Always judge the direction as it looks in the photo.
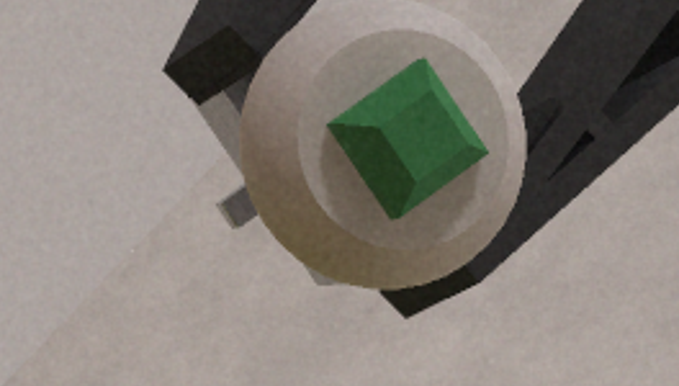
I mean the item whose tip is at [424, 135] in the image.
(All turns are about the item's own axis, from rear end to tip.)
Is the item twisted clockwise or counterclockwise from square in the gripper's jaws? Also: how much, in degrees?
11 degrees clockwise
